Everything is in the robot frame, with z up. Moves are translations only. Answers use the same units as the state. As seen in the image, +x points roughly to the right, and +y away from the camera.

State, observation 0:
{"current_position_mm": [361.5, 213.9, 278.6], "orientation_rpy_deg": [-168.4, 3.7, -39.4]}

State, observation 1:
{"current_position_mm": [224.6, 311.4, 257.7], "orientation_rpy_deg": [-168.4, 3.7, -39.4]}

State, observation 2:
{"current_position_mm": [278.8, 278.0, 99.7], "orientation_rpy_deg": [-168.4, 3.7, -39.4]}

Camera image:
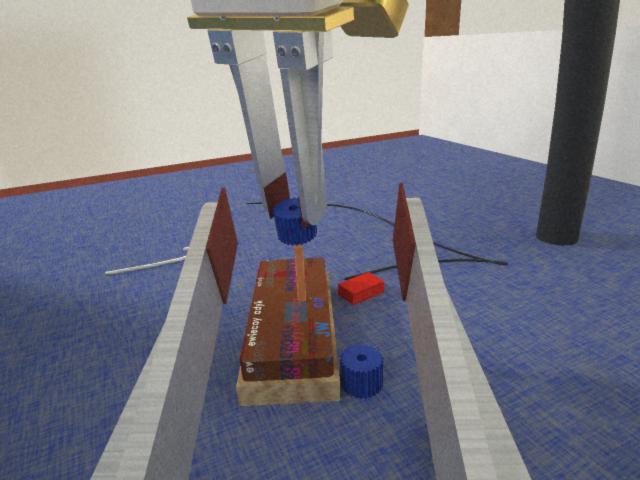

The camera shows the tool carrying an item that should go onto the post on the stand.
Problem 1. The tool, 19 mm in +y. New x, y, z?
[278.8, 297.0, 99.7]

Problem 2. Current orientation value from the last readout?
[-168.4, 3.7, -39.4]

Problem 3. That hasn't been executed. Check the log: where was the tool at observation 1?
[224.6, 311.4, 257.7]
